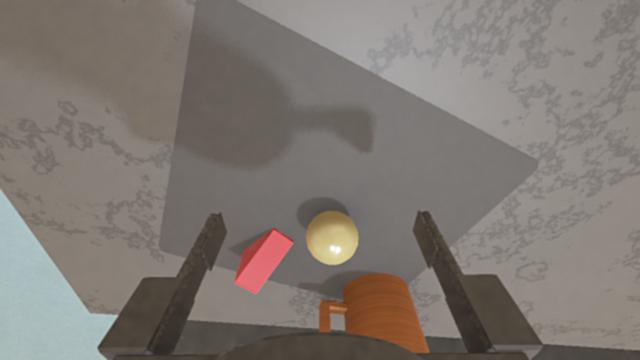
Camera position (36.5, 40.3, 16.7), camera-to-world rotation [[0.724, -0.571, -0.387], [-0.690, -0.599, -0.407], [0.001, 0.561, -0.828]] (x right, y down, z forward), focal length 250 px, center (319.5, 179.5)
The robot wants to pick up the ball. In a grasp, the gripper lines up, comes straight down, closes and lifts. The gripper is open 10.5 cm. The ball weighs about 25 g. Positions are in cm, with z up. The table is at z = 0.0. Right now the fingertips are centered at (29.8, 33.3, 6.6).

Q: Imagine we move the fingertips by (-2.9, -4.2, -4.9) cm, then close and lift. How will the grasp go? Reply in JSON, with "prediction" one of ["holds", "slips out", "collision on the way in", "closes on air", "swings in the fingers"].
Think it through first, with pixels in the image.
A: Open fingertips: (265, 225) and (392, 224)
Their height above the table: 1.7 cm
Way in: clear.
The fingers overlap it by 2.6 cm from their tips.
Width at the pads: 4.2 cm
Once gripped, the pads press on it about 10° from head-on.
Weight: about 25 g
Center of mass: (332, 237), 0.9 cm horizontally from the middle of where it's gripped
The pads can hold that.
Answer: {"prediction": "holds"}

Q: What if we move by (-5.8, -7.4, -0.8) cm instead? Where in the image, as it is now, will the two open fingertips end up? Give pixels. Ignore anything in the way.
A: (264, 302) and (397, 301)

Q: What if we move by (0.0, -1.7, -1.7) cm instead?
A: (255, 218) and (421, 216)

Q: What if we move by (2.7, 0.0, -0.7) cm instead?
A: (257, 188) and (454, 186)

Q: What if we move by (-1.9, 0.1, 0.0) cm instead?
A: (204, 237) and (385, 236)
